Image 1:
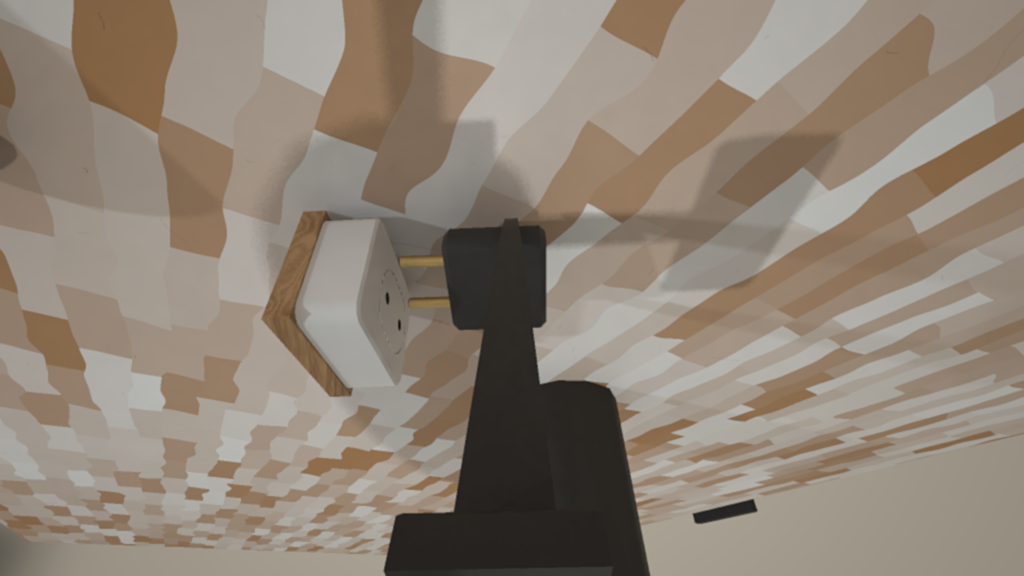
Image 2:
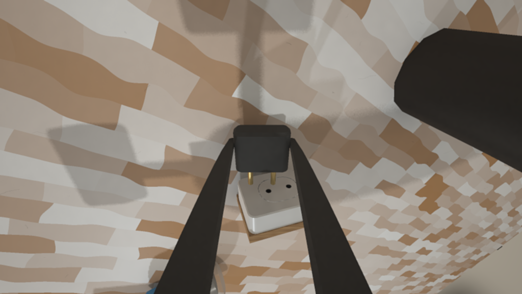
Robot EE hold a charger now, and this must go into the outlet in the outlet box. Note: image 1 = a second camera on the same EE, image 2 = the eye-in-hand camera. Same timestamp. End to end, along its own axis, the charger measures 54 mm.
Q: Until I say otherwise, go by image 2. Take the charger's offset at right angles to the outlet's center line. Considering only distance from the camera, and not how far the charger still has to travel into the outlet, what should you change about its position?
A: Move it farther from the camera
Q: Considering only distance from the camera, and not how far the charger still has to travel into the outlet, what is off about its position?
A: It is too close to the camera
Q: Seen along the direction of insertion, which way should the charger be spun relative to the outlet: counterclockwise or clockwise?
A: It should be spun counterclockwise.
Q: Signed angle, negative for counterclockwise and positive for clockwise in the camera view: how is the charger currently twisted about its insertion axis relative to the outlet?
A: 17.6°
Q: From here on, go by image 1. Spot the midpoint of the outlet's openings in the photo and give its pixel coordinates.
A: [393, 312]
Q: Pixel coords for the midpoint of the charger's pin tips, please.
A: [404, 283]
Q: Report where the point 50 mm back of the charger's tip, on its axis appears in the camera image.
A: [535, 278]
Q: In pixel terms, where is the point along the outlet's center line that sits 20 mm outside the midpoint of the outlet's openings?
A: [442, 309]
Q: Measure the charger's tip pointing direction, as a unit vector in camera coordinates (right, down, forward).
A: [-1.00, 0.04, 0.02]
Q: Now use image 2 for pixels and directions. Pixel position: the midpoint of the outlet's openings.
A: [278, 188]
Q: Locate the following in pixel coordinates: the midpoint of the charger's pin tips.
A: [261, 183]
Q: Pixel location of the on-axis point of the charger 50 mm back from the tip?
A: [261, 133]
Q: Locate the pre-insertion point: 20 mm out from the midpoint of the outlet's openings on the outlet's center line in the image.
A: [279, 170]
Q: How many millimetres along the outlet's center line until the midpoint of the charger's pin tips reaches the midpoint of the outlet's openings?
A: 7.6 mm
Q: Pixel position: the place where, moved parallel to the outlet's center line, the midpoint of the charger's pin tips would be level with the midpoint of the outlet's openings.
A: [261, 190]
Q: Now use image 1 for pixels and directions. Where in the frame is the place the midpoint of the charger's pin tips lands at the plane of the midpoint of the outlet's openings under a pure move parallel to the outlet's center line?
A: [385, 284]
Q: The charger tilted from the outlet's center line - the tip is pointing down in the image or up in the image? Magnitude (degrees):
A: Up, 0.8°
